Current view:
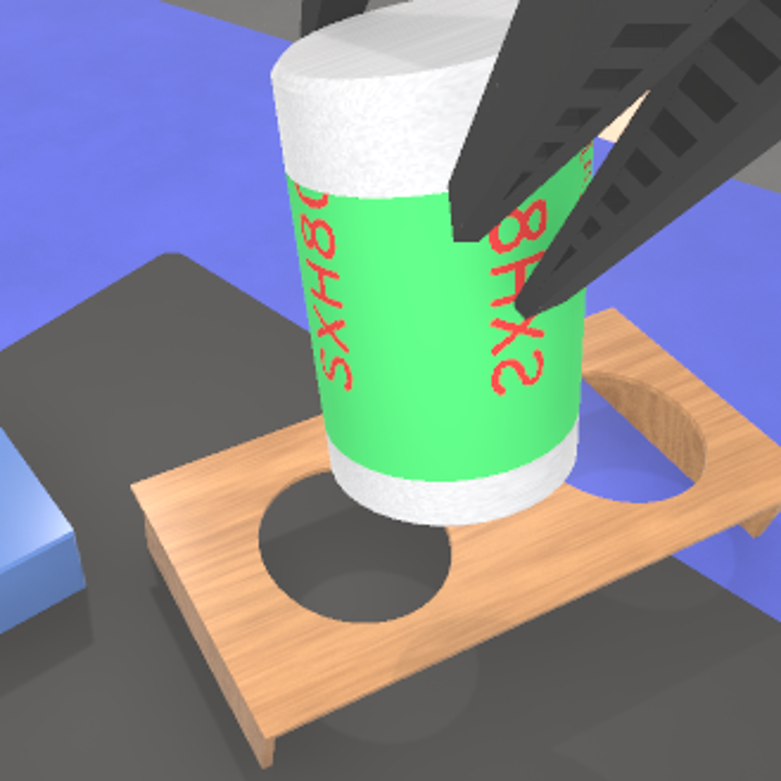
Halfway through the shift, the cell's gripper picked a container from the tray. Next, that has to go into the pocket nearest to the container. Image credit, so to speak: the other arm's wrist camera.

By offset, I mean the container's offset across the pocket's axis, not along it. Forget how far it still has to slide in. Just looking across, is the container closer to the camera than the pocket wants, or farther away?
closer
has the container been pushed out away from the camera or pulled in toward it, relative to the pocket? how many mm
pulled in toward the camera, 10.2 mm
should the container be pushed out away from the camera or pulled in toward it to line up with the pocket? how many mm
pushed out away from the camera, 10.2 mm
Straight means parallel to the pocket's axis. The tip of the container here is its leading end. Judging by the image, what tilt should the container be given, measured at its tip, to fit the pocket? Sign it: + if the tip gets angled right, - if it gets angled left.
-14°
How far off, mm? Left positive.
-18.1 mm
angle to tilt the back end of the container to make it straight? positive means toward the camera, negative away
+9°
